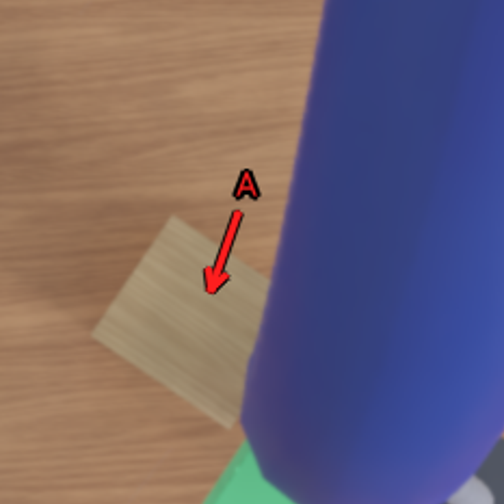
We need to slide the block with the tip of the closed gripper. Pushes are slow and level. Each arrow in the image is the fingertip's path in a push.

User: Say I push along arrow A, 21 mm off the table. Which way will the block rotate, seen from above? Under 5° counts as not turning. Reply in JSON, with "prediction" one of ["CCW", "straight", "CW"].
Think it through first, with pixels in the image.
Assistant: The push goes from [237, 213] to [211, 289].
In the image, it goes mostly down.
The center of mass is at [200, 323].
The push's line passes through the center of mass.
Pushing down, through the center of mass, slides it with almost no turn.
Answer: {"prediction": "straight"}
